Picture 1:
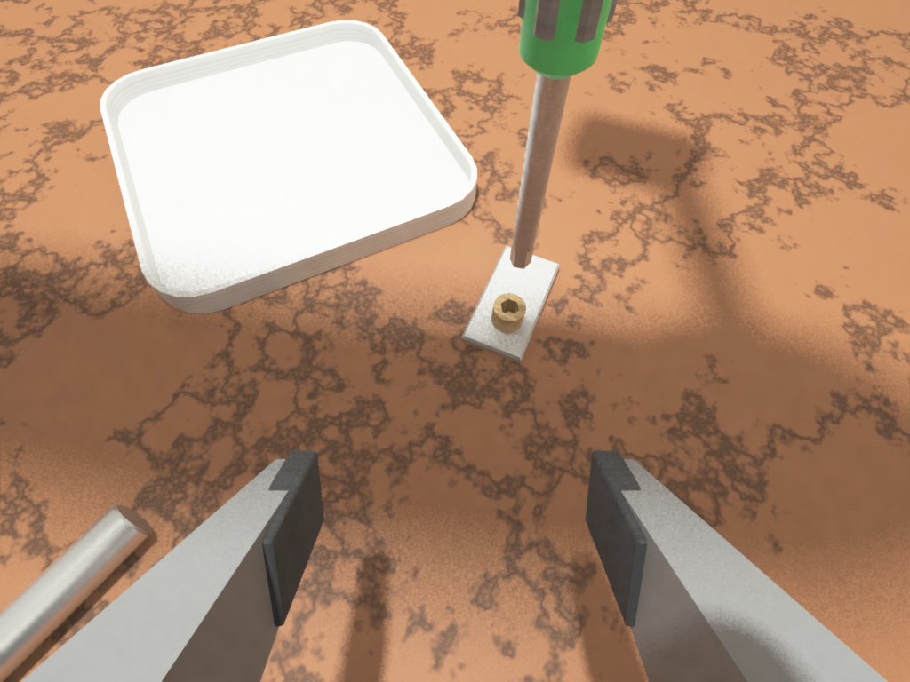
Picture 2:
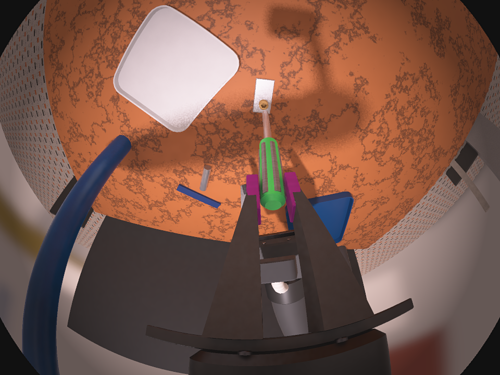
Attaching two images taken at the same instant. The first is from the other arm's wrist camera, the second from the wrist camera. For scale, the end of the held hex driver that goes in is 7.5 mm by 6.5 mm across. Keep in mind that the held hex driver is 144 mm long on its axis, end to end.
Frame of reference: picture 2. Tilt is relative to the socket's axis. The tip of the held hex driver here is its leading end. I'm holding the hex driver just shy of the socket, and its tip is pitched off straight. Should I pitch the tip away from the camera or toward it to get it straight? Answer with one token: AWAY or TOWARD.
AWAY
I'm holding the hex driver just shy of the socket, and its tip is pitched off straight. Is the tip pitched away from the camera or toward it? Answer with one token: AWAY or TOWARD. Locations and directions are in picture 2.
TOWARD
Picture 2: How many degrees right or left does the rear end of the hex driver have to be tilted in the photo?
2° right.
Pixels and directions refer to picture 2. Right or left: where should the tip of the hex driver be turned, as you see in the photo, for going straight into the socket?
left
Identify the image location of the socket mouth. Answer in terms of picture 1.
(509, 306)
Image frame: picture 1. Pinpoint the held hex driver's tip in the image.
(520, 261)
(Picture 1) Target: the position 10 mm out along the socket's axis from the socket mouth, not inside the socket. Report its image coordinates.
(512, 293)
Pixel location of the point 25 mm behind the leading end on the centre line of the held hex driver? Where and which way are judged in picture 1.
(528, 213)
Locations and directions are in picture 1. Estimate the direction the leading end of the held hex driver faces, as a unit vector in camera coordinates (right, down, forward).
[0.02, 0.43, 0.90]
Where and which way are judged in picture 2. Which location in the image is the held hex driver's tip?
(265, 112)
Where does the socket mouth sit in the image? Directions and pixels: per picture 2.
(263, 105)
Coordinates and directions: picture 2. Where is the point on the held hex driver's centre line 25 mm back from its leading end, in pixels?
(266, 120)
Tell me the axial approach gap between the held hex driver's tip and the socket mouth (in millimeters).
30.1
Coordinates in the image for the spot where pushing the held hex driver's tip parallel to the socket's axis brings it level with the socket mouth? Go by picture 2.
(263, 105)
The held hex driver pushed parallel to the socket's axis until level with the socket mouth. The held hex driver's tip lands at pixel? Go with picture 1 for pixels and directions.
(509, 306)
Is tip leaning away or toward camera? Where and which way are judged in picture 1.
away
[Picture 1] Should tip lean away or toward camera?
toward
